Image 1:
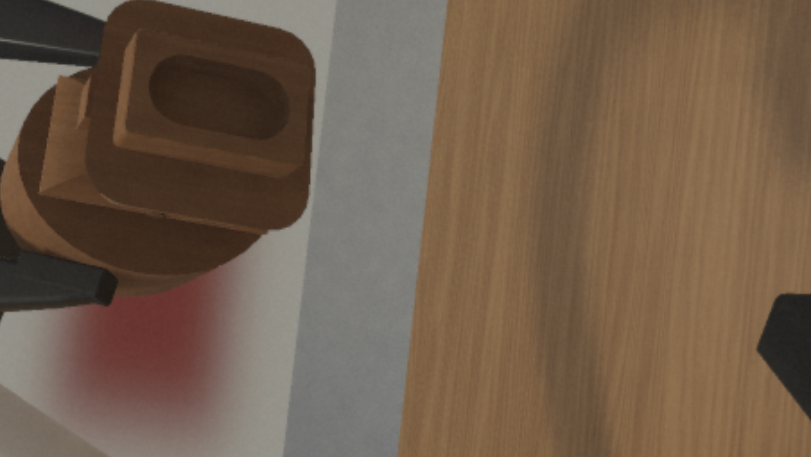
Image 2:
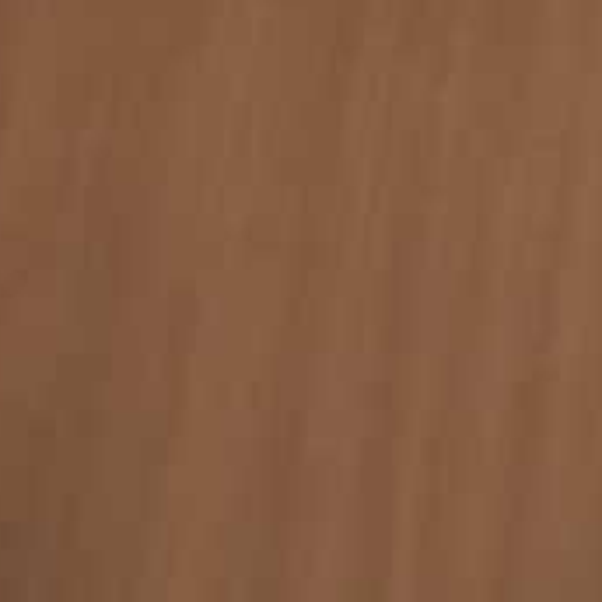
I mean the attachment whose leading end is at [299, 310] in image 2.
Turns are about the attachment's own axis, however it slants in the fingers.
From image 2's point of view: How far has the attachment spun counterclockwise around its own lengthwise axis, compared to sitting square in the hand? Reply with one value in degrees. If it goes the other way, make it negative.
-11.8
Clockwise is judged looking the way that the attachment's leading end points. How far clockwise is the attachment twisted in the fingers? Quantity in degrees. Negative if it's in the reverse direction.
11.8
